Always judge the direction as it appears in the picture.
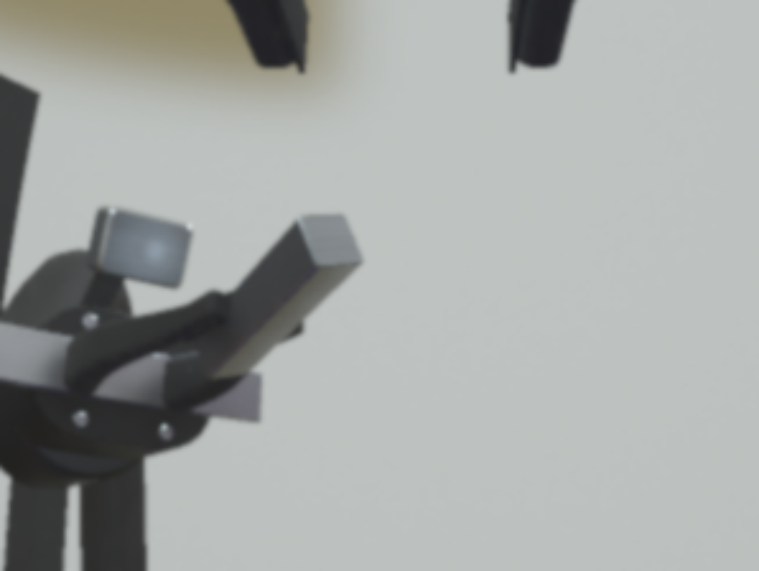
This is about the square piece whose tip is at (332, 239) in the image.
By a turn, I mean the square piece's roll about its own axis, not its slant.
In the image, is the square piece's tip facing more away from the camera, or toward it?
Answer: Toward

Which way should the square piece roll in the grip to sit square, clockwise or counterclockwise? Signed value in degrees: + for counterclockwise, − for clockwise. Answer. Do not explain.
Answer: -17
